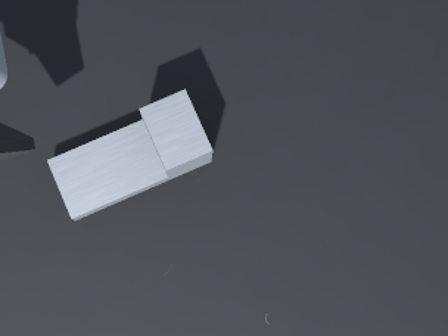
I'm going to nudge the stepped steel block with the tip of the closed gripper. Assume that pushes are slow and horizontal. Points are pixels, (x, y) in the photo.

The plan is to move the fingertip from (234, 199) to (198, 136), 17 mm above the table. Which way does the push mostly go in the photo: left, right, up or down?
up

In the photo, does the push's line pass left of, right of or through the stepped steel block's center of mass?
Right of it

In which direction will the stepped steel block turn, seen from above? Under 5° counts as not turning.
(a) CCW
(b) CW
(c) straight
a
